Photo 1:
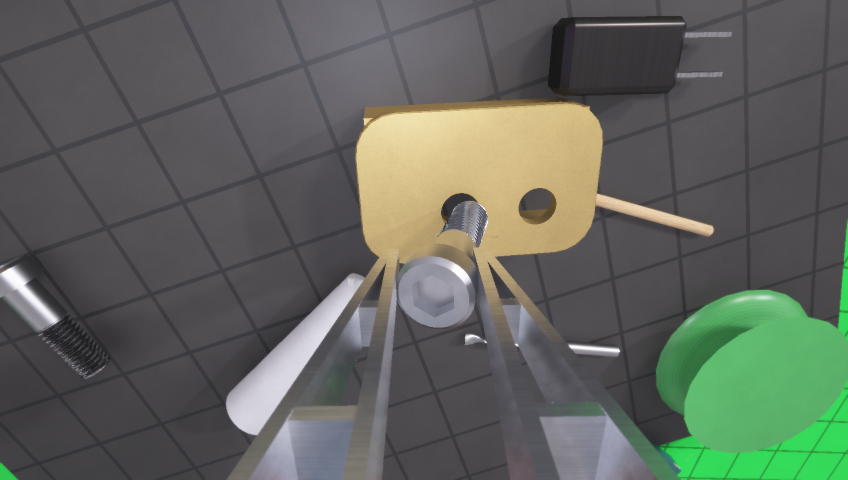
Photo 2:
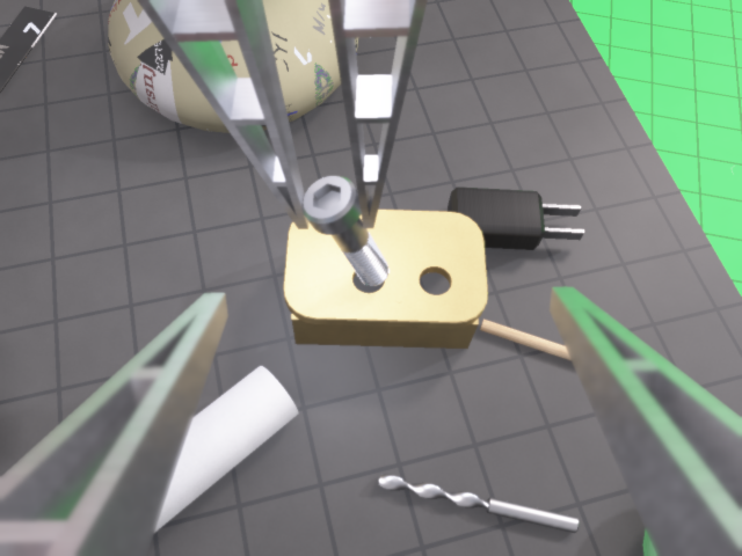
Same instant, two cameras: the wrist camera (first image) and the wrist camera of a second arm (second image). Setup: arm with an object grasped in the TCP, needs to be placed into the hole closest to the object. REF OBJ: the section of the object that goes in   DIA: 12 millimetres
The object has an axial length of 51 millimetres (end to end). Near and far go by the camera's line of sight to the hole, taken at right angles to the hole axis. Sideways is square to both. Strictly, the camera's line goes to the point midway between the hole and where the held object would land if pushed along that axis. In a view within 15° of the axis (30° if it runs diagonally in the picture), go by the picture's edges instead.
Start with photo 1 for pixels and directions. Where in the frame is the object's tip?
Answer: [470, 217]

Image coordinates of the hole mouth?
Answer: [460, 211]

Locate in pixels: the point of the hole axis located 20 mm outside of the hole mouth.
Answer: [472, 235]

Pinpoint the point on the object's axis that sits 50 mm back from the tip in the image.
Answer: [433, 294]

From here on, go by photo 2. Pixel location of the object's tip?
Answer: [374, 273]

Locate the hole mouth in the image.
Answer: [368, 278]

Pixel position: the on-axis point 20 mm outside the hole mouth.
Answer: [370, 252]

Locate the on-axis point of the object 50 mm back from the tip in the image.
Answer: [327, 198]

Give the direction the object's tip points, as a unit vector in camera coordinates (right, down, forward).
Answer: [0.30, 0.47, 0.83]

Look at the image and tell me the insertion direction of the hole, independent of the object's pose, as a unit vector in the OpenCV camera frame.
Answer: [-0.04, 0.48, 0.88]

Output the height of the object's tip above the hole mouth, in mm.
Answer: 5.0 mm

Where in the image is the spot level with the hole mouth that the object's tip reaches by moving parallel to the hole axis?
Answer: [374, 279]

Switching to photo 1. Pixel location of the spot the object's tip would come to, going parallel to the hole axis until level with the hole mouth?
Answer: [467, 212]

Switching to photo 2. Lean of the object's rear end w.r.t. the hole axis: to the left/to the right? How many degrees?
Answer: left, 20 deg

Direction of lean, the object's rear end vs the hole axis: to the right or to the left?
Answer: left

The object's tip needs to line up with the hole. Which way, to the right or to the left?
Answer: left

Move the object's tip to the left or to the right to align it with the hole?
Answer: left

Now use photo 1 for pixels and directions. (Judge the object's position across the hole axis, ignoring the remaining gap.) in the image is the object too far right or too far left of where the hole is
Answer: too far right

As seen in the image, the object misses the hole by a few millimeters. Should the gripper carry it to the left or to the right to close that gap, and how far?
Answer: To the left, 1.9 mm

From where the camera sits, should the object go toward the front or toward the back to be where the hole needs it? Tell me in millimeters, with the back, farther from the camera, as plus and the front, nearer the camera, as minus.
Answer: -1.2 mm

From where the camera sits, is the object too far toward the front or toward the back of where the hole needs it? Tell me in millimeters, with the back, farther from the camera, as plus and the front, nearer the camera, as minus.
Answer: +1.2 mm
